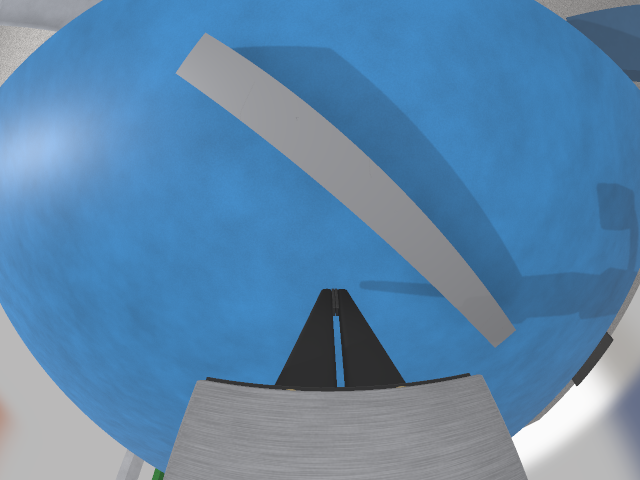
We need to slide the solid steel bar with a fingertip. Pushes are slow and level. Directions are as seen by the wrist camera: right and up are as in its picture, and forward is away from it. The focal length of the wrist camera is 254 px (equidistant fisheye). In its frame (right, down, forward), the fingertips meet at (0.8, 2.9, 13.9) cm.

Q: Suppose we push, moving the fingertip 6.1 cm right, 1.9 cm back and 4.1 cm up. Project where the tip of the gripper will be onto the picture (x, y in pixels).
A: (452, 217)

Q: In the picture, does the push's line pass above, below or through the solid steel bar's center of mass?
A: Below it

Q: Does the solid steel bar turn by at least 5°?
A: Yes.

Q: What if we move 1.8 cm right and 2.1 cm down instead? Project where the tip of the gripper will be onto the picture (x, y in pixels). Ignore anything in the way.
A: (364, 326)
